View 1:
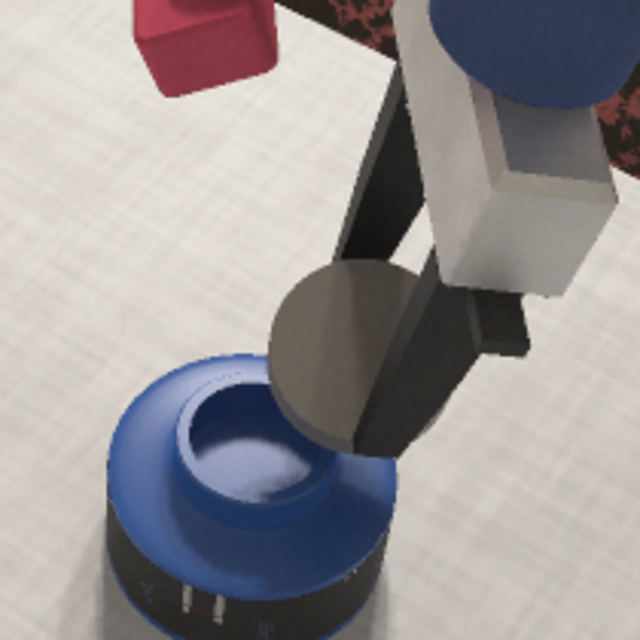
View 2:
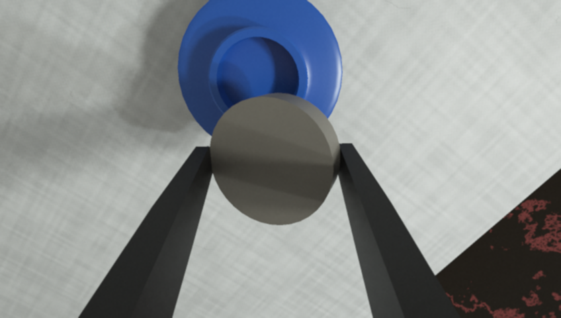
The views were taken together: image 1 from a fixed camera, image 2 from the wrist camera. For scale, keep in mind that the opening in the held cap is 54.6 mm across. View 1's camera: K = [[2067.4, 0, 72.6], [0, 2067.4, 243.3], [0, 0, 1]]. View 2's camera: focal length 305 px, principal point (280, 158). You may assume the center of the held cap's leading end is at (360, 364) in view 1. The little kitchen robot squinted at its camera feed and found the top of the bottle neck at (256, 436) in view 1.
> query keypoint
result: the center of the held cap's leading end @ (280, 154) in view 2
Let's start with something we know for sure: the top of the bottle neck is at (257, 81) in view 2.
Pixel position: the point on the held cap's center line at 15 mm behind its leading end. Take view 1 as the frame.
(364, 351)

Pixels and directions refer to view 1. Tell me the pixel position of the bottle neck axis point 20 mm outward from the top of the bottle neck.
(260, 399)

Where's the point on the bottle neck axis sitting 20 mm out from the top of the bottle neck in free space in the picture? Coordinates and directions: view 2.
(254, 86)

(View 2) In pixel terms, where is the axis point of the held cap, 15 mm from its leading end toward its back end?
(268, 163)

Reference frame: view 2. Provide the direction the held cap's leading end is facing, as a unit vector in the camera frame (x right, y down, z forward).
[0.36, -0.29, 0.89]

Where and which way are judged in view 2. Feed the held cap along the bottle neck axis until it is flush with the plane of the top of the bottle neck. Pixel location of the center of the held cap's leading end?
(280, 140)

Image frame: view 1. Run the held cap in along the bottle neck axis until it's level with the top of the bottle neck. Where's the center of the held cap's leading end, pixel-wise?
(353, 405)

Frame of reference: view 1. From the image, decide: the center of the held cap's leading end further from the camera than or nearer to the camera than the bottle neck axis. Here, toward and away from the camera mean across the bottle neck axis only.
Further

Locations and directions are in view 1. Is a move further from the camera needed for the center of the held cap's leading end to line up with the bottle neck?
No

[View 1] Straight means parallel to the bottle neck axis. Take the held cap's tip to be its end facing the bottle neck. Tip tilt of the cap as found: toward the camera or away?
As found, the tip is tilted 21° away from the camera.
